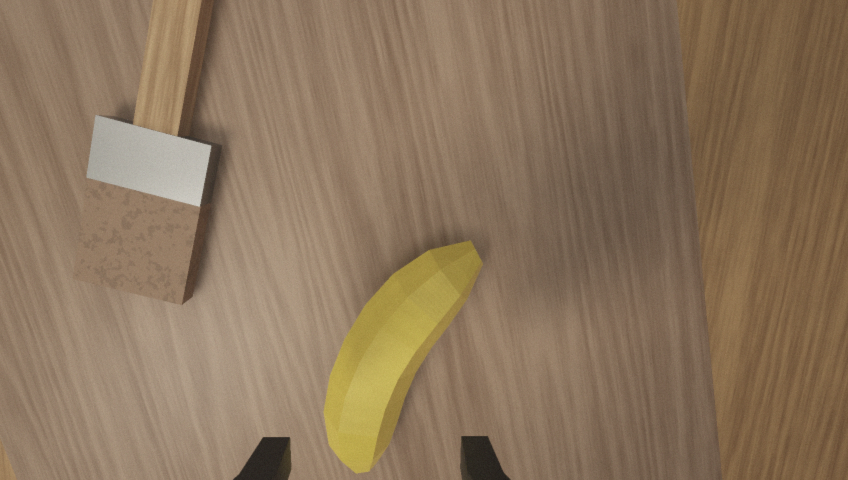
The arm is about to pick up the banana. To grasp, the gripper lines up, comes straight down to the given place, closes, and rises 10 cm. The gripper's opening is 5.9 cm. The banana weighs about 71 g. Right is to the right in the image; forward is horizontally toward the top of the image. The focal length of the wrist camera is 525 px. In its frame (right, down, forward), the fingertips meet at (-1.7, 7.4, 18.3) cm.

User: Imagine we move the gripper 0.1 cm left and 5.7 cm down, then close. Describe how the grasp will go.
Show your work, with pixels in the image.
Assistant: Open fingertips: (316, 377) and (446, 376)
Their height above the table: 1.2 cm
Way in: clear.
The fingers overlap it by 1.8 cm from their tips.
Width at the pads: 3.9 cm
Once gripped, the pads press on it about 5° from head-on.
Weight: about 71 g
Center of mass: (388, 358), 1.4 cm horizontally from the middle of where it's gripped
The pads can hold that.
Answer: It's held firmly, and lifts cleanly.

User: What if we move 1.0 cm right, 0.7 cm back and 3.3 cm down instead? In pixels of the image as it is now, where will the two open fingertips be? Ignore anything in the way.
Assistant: (332, 419) and (475, 419)

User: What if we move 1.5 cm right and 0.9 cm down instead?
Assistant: (337, 438) and (499, 437)
